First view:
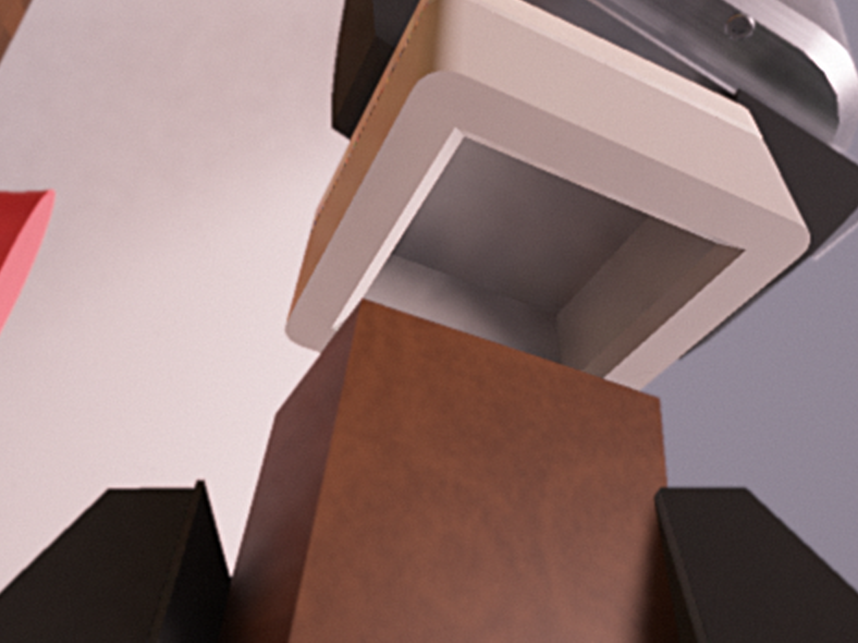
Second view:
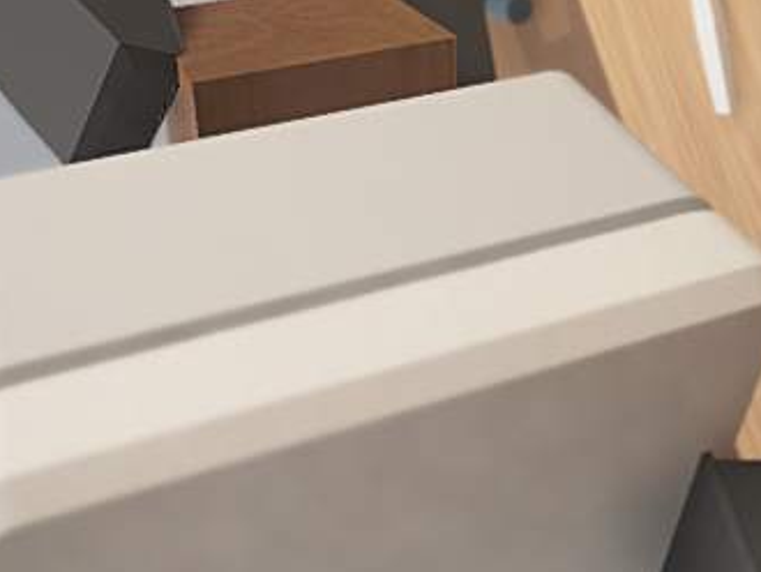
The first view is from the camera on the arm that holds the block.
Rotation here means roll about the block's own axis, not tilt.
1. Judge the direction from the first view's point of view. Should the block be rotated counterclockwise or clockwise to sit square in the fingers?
Counterclockwise
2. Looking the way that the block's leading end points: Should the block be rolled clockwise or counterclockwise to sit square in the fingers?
Counterclockwise
